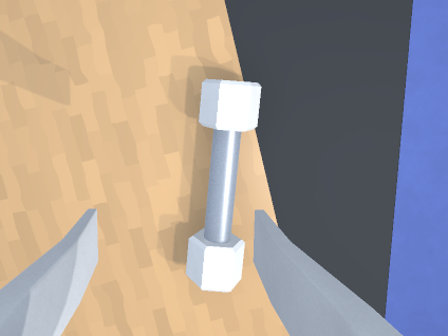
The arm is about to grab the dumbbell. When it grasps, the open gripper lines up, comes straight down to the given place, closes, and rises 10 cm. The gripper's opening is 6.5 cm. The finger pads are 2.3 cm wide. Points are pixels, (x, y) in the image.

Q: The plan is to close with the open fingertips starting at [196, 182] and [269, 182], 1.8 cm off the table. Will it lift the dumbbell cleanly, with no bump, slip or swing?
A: Yes.
